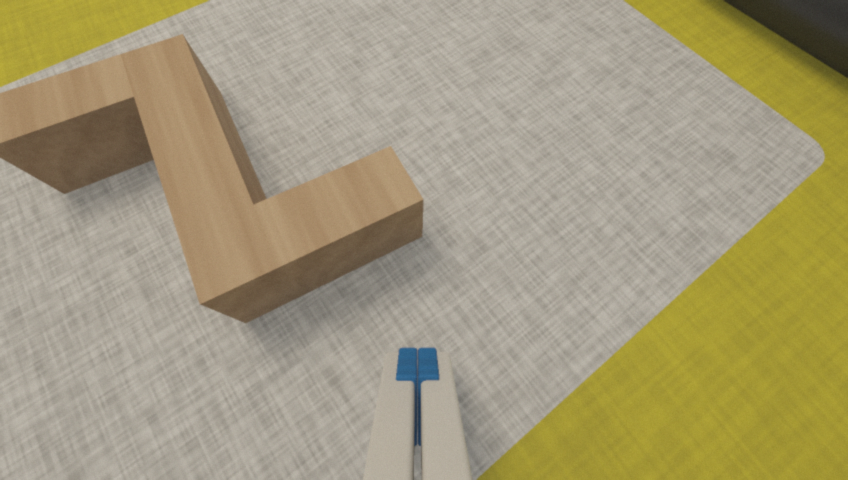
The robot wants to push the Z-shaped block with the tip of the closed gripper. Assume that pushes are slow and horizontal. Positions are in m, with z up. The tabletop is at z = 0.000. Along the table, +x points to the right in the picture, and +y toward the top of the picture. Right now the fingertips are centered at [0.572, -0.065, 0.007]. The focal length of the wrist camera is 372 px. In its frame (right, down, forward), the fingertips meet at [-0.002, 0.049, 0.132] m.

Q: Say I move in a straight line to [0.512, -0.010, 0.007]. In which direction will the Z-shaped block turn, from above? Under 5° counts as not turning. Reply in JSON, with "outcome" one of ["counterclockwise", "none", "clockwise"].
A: {"outcome": "none"}
